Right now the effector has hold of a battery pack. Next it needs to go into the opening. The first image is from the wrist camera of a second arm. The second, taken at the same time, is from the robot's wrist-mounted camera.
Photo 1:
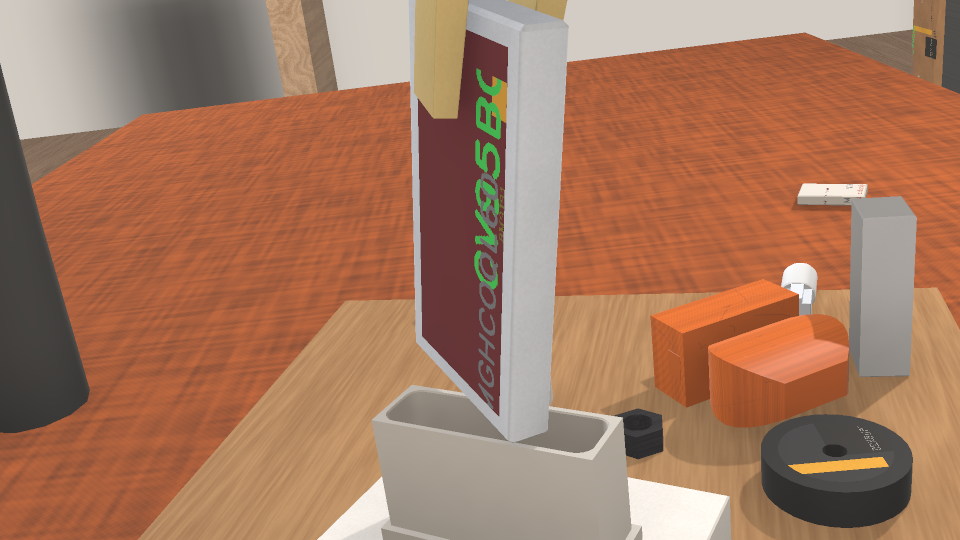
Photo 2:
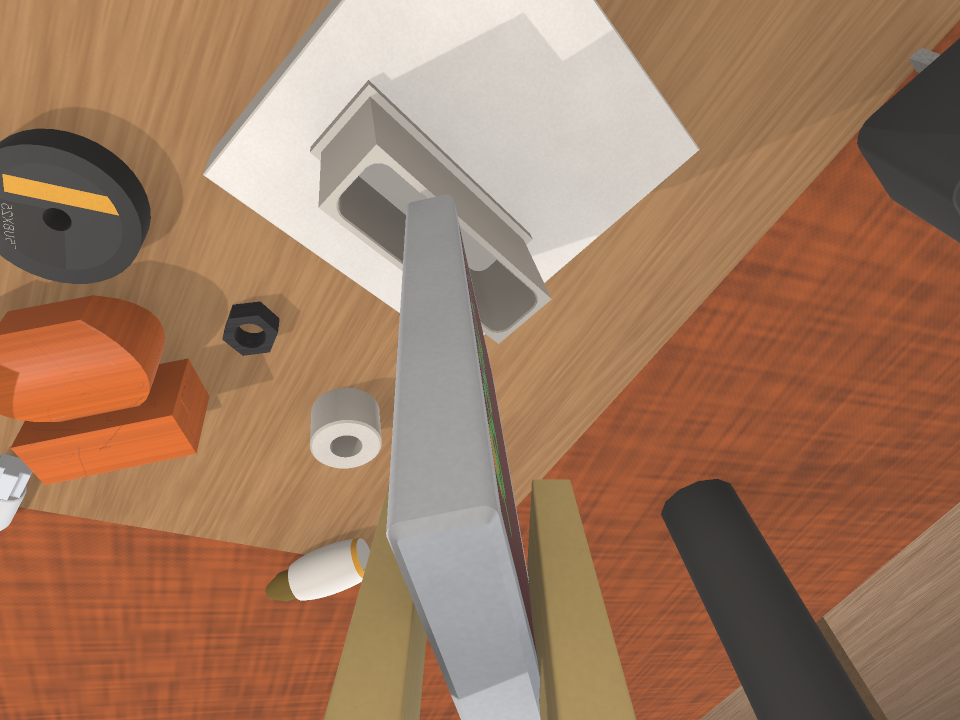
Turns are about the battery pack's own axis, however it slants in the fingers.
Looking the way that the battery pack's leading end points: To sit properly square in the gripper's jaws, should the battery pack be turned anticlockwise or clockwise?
clockwise
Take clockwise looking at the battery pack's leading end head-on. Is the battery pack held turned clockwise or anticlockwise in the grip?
clockwise
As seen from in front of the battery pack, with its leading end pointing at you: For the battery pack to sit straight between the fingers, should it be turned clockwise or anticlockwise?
anticlockwise
